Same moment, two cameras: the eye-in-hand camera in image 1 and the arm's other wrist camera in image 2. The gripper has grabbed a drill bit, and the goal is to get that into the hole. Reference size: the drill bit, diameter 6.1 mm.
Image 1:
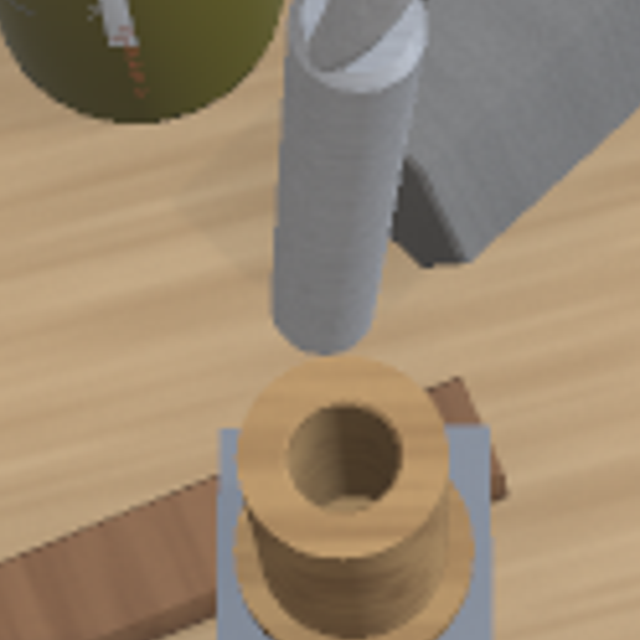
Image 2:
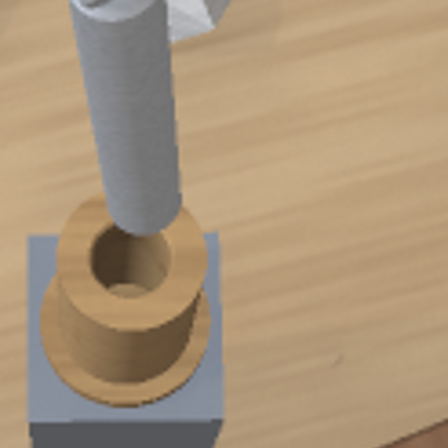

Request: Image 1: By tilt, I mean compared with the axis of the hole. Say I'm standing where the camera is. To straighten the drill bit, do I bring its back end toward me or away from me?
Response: Away

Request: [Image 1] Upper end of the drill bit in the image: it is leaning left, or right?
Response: right

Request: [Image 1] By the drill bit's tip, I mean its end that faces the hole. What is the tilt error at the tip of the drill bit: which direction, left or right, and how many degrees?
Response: Left, 5°

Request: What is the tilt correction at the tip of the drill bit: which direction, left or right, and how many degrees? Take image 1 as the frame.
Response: Right, 5°

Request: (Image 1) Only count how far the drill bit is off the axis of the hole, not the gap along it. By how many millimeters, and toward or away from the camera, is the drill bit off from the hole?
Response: 2 mm away from the camera.
